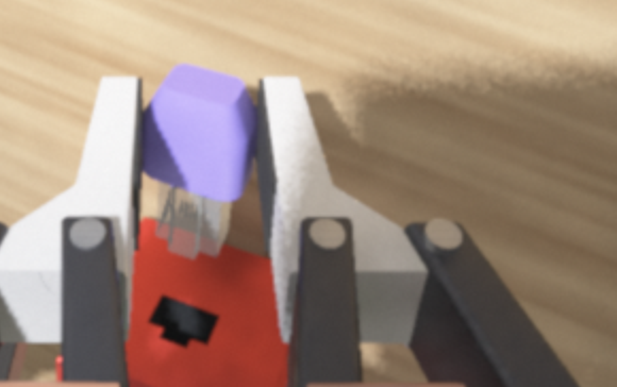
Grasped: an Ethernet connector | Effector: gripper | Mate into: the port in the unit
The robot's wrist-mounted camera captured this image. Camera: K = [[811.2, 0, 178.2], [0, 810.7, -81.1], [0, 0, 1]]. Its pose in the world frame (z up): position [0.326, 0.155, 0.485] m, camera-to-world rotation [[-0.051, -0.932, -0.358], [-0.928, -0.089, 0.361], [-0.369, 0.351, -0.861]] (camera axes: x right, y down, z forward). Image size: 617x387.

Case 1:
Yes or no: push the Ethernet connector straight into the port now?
Yes. It's lined up and straight, so push it straight in.
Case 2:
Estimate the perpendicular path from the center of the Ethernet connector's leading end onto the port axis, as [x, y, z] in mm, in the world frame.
[0.0, 0.1, 0.2]
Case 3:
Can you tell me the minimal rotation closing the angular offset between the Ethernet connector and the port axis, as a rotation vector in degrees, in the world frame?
[0, 0, 0]
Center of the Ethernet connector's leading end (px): (191, 234)
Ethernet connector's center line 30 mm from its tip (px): (203, 98)
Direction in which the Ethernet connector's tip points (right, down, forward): [-0.06, 0.92, 0.40]
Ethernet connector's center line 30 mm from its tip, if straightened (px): (203, 98)
